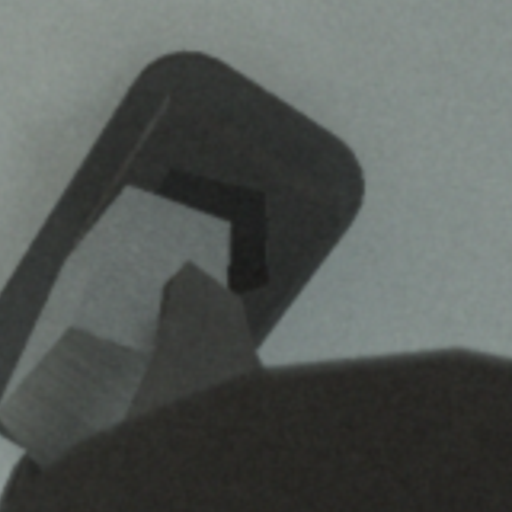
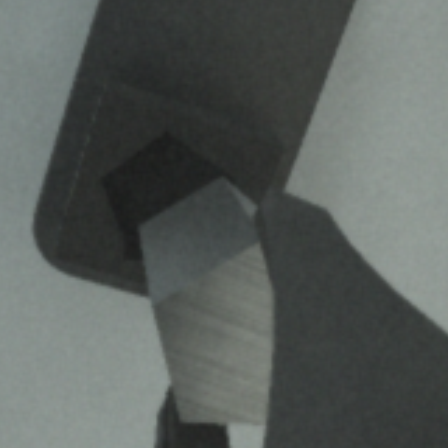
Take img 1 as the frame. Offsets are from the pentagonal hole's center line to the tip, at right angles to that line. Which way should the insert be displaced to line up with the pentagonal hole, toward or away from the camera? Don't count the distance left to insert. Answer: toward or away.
away
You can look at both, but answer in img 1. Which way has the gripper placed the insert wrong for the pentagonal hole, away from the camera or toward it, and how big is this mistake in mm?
Toward the camera, 3.1 mm.
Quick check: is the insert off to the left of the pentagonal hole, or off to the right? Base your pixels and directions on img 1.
It's off to the left.
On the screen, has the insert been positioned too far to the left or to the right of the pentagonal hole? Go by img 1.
It has been positioned too far to the left.
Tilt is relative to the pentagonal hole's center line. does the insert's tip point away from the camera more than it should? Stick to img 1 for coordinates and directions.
no
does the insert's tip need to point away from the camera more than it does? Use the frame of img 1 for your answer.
yes
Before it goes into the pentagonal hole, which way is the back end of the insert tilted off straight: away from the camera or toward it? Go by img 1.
The back end is tilted 5° away from the camera.
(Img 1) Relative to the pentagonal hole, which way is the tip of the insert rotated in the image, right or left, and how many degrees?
Right, 3 degrees
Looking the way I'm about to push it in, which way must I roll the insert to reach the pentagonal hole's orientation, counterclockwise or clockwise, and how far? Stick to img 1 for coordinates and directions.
Counterclockwise, 5°.
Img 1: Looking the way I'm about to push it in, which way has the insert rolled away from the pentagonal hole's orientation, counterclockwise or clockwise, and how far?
Clockwise, 5°.
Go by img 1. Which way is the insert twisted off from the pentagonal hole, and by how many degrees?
Clockwise, 5°
